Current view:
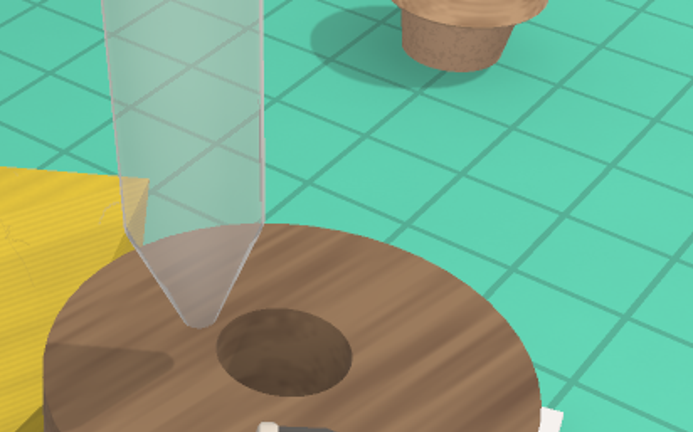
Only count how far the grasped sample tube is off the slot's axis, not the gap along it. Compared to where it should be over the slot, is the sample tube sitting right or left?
left

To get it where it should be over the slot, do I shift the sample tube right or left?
right

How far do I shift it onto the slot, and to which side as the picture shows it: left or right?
10 mm to the right

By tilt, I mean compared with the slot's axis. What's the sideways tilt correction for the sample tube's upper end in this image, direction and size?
Right, 6°

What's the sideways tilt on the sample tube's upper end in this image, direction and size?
Left, 6°

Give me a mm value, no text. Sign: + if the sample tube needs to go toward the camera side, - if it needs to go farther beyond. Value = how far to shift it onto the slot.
-2

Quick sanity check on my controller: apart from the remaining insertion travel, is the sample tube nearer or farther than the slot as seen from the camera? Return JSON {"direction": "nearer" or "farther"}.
{"direction": "nearer"}
